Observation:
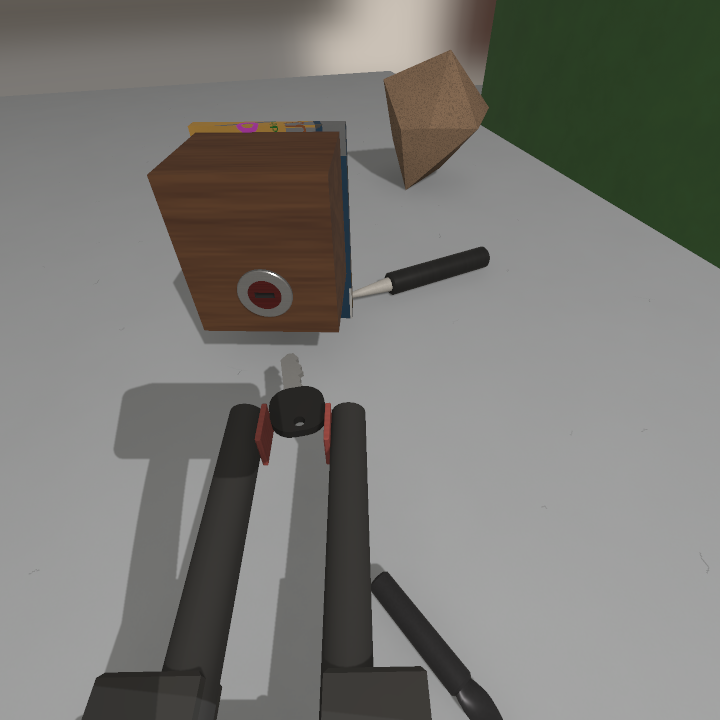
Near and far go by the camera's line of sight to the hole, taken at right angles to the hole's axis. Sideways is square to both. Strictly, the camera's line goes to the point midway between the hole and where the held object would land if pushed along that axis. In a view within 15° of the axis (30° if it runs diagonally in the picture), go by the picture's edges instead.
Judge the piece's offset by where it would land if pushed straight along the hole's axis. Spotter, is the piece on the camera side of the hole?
No

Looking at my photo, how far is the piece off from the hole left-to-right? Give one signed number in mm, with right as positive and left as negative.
+17 mm

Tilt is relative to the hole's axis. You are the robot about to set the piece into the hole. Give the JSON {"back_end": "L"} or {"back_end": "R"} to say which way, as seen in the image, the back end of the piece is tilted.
{"back_end": "R"}

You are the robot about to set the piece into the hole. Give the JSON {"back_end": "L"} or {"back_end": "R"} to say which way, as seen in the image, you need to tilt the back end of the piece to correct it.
{"back_end": "L"}
